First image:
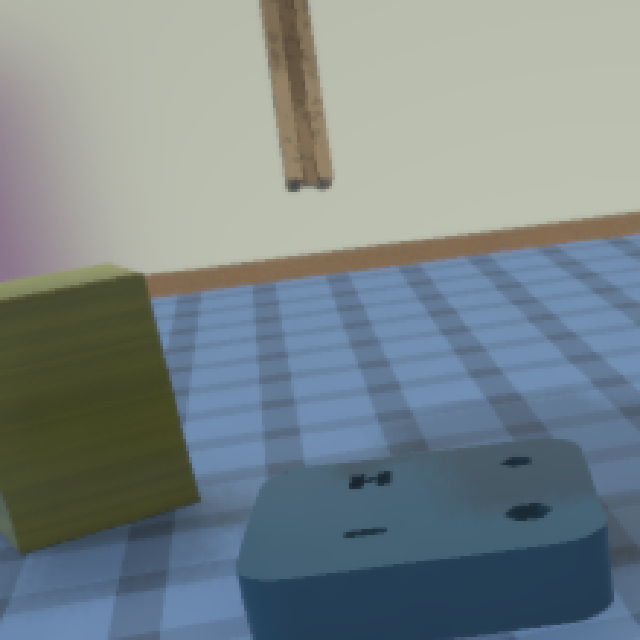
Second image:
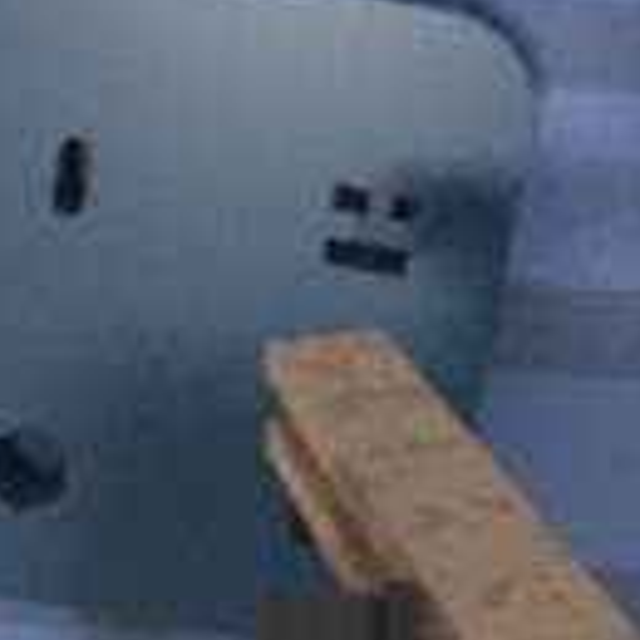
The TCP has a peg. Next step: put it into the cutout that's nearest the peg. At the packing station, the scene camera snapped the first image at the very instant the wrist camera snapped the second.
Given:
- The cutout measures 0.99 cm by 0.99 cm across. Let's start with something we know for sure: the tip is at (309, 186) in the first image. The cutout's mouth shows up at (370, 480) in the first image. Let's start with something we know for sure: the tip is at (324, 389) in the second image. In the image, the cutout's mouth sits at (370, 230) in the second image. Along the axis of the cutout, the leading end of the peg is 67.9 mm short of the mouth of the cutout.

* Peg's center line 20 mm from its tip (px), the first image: (296, 89)
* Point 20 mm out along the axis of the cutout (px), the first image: (355, 399)
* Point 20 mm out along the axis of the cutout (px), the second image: (359, 270)
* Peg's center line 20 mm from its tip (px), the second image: (389, 483)
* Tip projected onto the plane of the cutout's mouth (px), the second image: (371, 218)
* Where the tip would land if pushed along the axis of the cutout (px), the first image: (364, 480)
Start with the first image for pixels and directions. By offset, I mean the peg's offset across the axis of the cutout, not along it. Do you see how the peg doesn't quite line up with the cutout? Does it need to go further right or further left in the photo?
It needs to go further right.
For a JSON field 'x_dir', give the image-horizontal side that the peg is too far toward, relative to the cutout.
left
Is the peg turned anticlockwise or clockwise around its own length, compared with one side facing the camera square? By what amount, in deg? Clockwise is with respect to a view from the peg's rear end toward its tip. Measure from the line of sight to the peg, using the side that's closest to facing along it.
Can't tell exactly from this view: probably between 17° clockwise and 14° anticlockwise. I'd look again from closer, or from another side.
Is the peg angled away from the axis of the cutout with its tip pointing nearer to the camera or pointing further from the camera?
Nearer
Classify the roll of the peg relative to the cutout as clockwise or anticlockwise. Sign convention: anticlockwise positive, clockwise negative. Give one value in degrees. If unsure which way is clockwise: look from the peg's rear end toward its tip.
10
